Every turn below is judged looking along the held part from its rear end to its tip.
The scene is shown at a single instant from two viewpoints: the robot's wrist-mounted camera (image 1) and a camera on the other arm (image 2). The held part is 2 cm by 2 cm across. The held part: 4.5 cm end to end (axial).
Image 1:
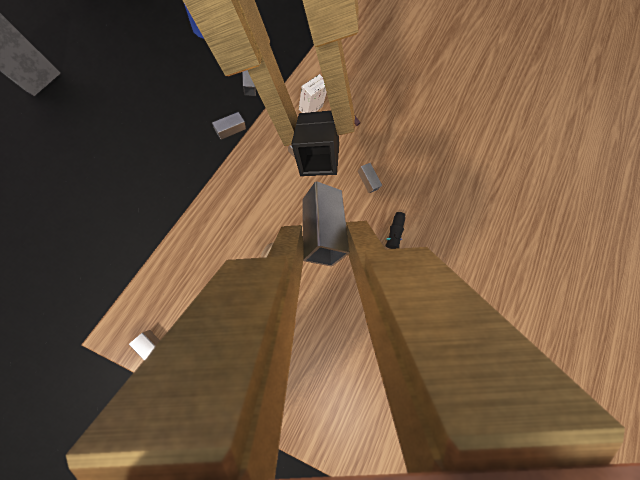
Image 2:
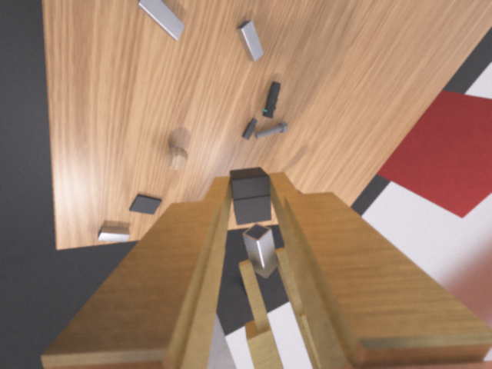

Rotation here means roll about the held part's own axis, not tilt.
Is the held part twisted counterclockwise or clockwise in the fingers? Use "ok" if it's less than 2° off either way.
clockwise

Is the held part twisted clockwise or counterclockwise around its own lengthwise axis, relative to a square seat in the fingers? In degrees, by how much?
31.7° clockwise
